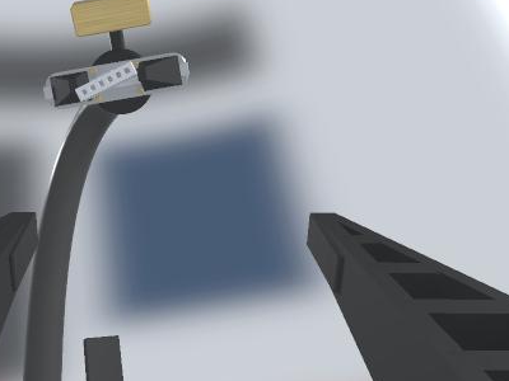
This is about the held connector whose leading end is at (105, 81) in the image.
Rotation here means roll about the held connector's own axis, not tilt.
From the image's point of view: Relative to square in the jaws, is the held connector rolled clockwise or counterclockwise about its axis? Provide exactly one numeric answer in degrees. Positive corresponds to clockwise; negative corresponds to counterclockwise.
-16.7

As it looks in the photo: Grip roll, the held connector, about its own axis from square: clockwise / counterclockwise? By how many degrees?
counterclockwise, 16.7°
